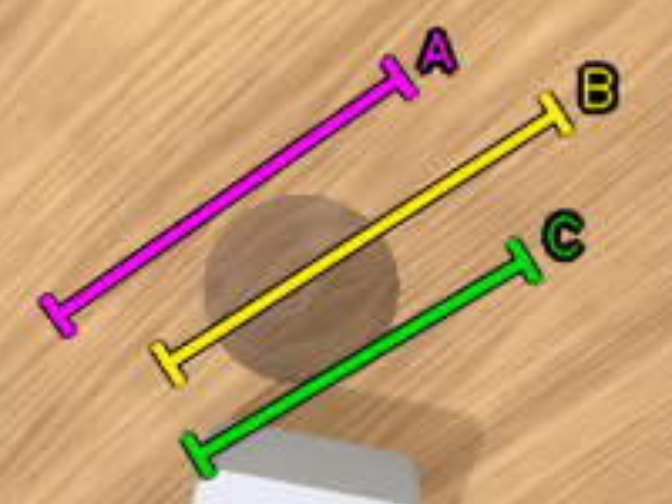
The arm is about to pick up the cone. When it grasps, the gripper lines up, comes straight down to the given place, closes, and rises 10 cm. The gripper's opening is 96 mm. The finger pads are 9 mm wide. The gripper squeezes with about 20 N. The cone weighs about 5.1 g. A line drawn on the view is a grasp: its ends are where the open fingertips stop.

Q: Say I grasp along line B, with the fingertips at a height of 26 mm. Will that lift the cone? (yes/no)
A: no
